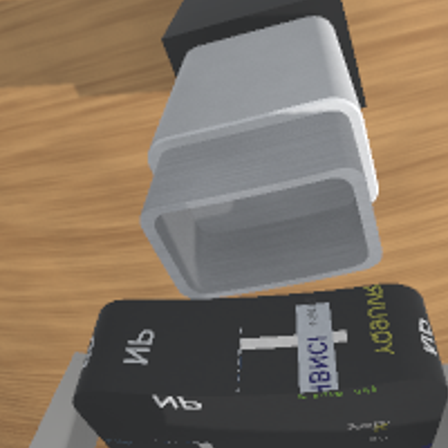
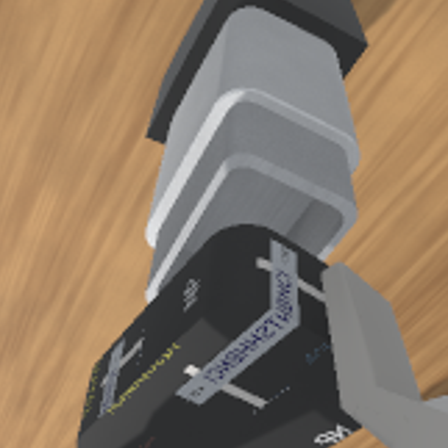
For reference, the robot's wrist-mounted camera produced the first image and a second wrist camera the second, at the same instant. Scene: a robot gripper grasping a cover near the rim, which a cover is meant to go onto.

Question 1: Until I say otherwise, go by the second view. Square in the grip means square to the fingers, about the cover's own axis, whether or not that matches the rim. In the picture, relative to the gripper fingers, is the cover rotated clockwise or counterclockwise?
It's rotated counterclockwise.
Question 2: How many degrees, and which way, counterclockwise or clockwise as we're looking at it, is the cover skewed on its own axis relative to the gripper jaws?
8 degrees counterclockwise
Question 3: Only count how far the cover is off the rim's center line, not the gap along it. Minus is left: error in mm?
-2 mm
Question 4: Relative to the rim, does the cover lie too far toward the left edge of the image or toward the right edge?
It lies too far toward the left edge.
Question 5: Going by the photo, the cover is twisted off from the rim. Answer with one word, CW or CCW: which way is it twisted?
CW
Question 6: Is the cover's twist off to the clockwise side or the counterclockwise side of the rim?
clockwise
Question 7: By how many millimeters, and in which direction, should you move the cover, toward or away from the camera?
1 mm away from the camera
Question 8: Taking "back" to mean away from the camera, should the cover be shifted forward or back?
back
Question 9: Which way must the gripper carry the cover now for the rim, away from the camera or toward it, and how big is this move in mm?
Away from the camera, 1 mm.
